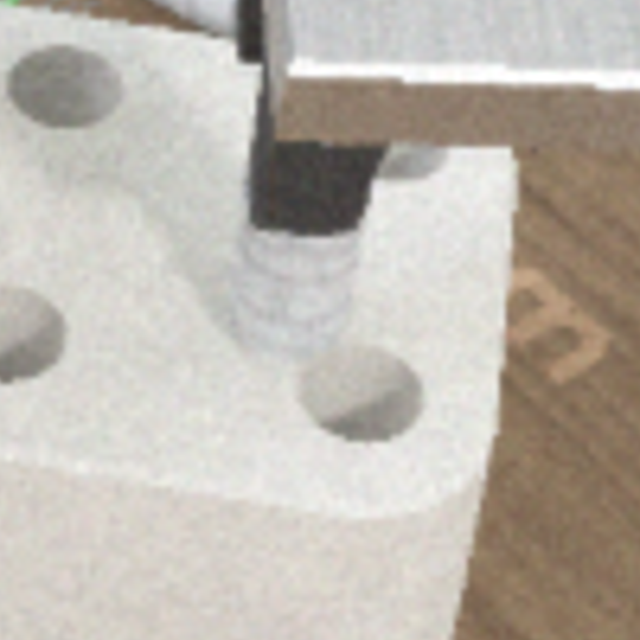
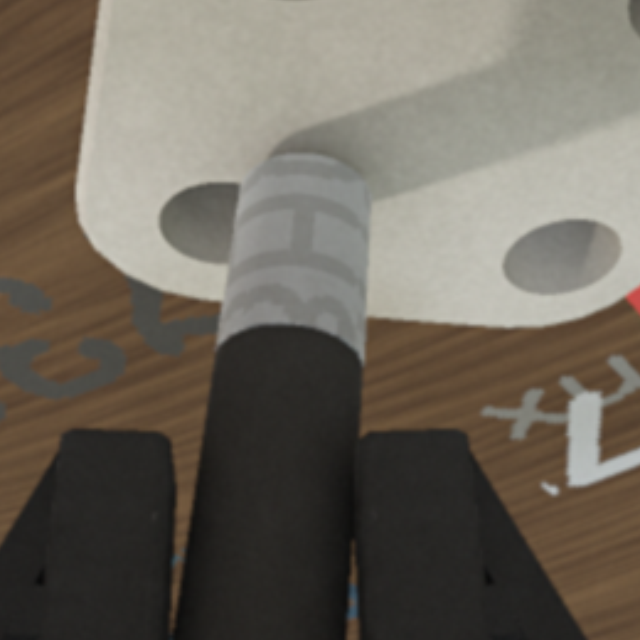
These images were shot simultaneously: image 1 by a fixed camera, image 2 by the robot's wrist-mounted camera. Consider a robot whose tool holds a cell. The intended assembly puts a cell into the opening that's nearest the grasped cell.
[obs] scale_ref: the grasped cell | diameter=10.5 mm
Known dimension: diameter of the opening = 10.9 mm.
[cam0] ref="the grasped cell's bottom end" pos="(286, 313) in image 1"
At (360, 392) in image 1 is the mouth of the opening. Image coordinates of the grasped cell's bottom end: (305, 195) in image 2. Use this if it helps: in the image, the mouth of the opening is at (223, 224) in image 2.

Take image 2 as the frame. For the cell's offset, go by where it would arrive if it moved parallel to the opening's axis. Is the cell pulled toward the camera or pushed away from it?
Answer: pulled

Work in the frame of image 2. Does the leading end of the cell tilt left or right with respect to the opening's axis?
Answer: right

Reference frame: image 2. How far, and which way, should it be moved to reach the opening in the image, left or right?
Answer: 6.7 mm left

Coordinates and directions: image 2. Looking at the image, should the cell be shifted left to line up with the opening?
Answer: Yes

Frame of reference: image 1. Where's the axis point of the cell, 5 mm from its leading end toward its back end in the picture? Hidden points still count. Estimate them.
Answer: (292, 276)

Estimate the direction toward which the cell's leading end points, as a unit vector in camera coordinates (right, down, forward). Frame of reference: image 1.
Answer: [-0.10, 0.77, 0.63]

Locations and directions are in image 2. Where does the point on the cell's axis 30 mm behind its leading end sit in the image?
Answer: (271, 533)

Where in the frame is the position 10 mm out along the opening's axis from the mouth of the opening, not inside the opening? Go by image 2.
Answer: (220, 320)

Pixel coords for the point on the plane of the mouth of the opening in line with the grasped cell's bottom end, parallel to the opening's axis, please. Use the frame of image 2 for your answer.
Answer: (305, 176)

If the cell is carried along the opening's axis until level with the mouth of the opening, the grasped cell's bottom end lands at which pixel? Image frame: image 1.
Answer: (283, 329)
